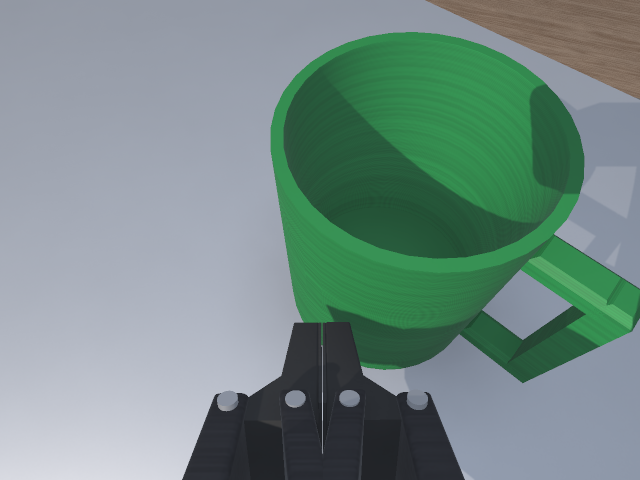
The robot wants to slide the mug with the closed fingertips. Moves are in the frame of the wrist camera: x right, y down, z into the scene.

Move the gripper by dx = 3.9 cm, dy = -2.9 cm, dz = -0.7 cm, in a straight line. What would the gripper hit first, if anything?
The mug
